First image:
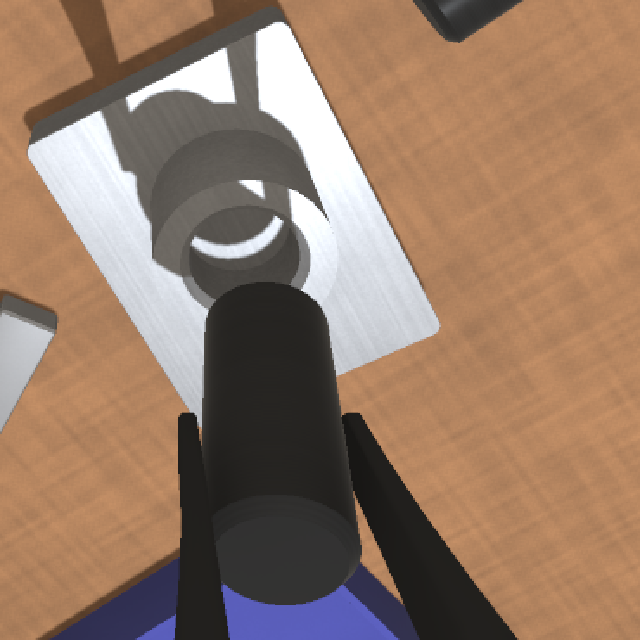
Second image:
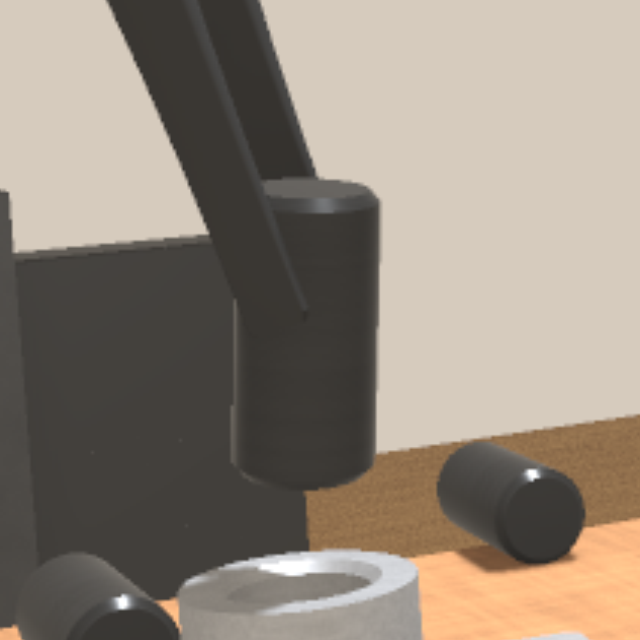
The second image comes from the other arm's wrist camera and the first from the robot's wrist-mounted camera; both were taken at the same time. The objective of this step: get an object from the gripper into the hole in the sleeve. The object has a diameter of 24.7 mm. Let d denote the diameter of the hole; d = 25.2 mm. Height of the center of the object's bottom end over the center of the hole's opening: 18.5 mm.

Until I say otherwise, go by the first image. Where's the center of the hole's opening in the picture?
[245, 263]

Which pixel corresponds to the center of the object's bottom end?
[265, 322]

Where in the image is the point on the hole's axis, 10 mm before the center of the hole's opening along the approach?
[250, 290]

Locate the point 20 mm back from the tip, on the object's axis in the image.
[270, 402]

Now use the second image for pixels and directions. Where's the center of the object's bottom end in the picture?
[303, 471]

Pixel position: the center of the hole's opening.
[298, 580]

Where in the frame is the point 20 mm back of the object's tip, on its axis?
[305, 359]

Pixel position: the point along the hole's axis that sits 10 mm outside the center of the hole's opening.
[294, 523]

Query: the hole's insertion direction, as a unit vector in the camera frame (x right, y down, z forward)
[0.07, 1.00, 0.04]

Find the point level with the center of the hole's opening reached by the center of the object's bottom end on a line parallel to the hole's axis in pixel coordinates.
[311, 577]

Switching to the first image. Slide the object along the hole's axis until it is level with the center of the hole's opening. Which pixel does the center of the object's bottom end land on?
[254, 269]

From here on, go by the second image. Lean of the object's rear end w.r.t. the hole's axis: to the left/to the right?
right

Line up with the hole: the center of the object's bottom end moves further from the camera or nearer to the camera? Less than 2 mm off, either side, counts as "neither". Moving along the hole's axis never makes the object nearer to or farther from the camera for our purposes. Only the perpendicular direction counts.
neither

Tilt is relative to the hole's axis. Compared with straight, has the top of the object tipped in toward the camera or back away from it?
It has tipped 7.1 degrees in toward the camera.

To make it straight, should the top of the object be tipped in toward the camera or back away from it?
It should be tipped 7.1 degrees back away from the camera.

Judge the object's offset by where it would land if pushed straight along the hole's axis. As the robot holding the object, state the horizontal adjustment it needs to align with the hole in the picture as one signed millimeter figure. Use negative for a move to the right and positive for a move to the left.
+2.3 mm

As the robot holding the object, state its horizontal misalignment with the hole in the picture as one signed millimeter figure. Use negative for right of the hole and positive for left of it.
-2.3 mm

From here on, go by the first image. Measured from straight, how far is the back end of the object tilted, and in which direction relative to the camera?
5.7°, away from the camera
